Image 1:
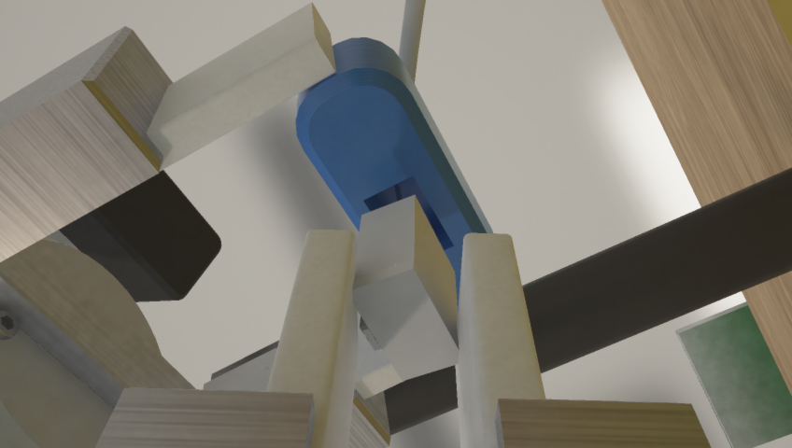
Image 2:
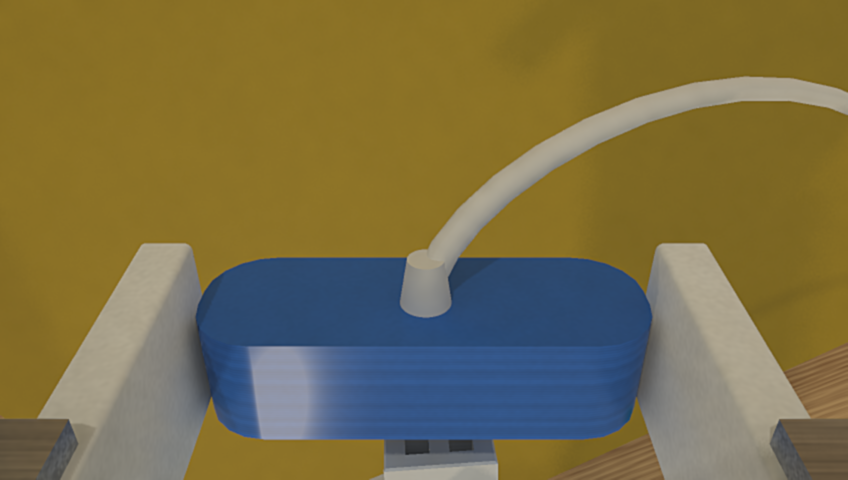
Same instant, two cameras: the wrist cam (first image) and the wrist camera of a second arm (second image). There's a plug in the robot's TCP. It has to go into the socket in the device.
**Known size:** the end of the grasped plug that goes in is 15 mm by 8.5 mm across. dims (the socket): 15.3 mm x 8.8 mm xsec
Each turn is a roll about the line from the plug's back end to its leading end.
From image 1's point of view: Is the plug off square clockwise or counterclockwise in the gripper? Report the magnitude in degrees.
25° counterclockwise
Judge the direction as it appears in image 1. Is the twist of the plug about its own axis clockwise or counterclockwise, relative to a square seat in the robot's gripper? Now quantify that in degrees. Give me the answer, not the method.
25° counterclockwise
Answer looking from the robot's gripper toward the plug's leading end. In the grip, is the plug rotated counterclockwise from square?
yes
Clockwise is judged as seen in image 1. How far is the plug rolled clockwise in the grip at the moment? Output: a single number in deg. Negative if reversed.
-25
